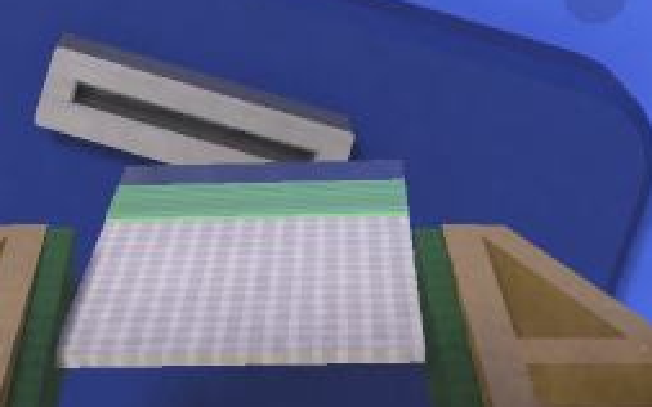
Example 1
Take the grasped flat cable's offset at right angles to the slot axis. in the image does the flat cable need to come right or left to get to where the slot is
left
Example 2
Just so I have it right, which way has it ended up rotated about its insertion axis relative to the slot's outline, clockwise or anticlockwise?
Anticlockwise
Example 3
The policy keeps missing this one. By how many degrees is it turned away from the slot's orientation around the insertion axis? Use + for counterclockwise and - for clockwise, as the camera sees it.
20°
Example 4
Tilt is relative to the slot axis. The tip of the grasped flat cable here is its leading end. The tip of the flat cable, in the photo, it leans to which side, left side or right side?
right
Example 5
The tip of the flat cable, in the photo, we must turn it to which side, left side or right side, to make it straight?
left
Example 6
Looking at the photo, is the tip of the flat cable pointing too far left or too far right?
It's pointing too far right.
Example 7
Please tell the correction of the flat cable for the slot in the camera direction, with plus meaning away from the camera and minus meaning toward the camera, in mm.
+2 mm
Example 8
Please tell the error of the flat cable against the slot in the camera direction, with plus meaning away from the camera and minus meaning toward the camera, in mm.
-2 mm
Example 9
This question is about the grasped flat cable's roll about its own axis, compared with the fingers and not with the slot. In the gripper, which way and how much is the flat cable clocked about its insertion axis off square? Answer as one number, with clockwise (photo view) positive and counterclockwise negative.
-3°
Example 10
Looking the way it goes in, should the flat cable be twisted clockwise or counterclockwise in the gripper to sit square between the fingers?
It should be twisted clockwise in the gripper.
